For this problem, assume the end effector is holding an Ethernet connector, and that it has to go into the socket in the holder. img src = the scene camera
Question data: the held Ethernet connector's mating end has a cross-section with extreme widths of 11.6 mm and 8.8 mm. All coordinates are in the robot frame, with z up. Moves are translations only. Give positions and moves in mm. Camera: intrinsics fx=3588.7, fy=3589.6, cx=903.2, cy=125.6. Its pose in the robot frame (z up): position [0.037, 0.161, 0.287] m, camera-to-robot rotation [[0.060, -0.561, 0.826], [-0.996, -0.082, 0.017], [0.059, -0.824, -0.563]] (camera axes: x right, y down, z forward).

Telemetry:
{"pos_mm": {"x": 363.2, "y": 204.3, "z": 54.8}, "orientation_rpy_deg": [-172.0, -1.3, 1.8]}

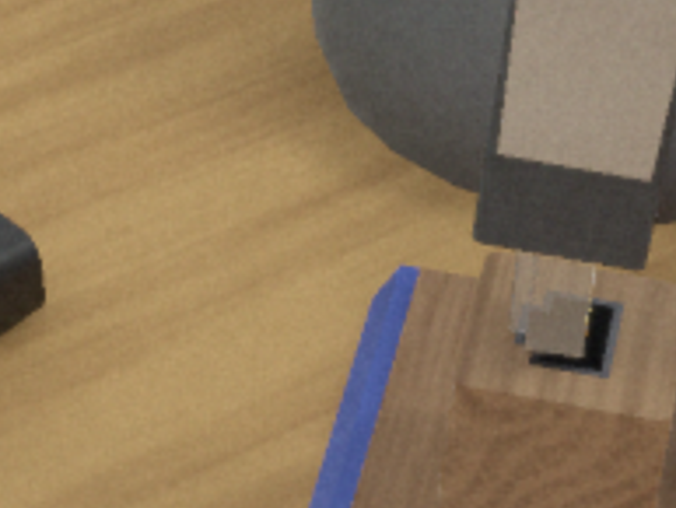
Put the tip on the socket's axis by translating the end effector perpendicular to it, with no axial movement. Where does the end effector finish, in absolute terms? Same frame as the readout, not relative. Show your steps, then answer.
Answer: Now at {"x": 363.2, "y": 204.3, "z": 54.8}
Move by {"x": 2.4, "y": -2.2, "z": -0.3}
x: 363.2 + 2.4 = 365.6
y: 204.3 - 2.2 = 202.1
z: 54.8 - 0.3 = 54.5
Answer: {"x": 365.6, "y": 202.1, "z": 54.5}
